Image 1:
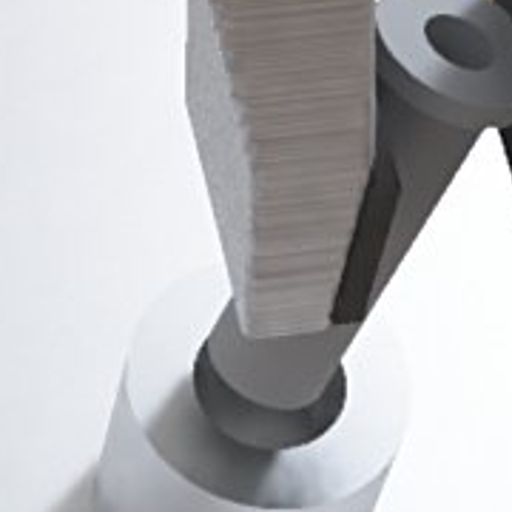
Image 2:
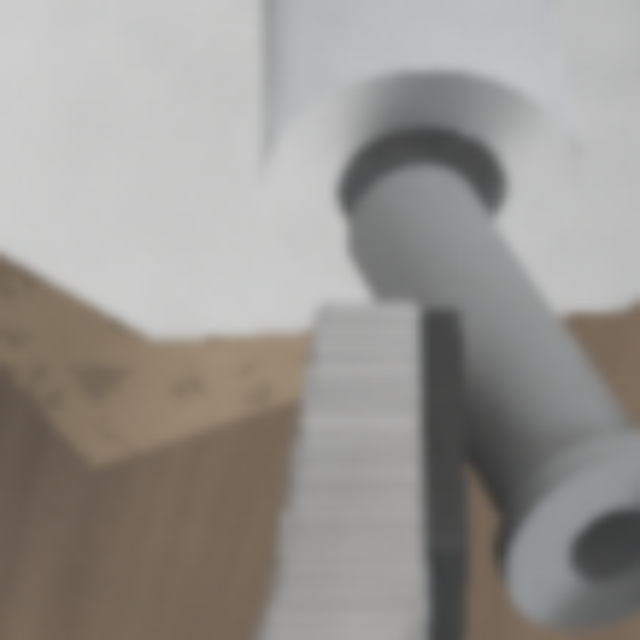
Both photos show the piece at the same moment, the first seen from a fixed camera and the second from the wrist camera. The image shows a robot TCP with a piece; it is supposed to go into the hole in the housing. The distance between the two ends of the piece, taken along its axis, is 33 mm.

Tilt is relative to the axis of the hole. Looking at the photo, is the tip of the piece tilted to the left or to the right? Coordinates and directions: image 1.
To the left.

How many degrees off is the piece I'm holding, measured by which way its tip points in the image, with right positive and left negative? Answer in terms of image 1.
-10°

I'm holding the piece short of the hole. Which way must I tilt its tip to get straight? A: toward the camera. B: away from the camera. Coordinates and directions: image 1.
B

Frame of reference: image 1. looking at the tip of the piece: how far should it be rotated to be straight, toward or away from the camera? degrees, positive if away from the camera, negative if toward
+17°

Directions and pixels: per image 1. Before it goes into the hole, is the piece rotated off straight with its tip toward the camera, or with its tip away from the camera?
It's rotated with its tip toward the camera.

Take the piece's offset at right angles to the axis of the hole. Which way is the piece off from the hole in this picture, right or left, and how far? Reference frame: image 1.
Left, 0.7 mm

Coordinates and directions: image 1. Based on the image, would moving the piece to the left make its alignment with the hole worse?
Yes
